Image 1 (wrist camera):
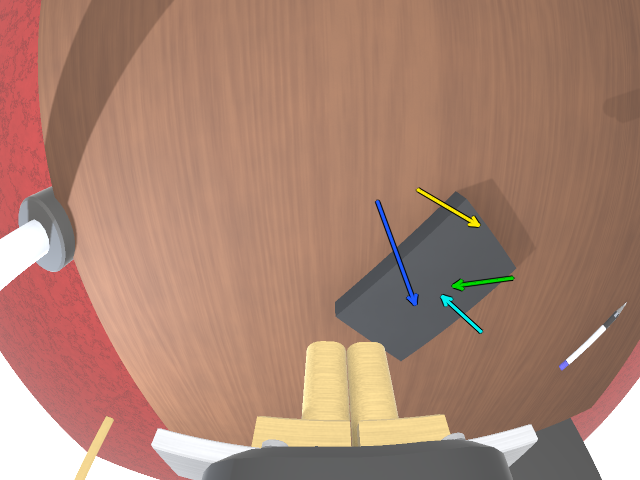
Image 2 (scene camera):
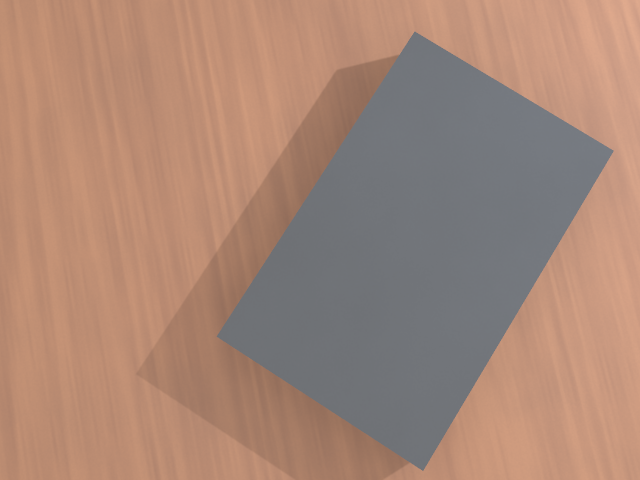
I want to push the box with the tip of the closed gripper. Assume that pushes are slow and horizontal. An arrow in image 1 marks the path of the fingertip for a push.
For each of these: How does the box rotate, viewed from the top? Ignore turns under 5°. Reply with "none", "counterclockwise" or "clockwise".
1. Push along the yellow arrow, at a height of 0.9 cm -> clockwise
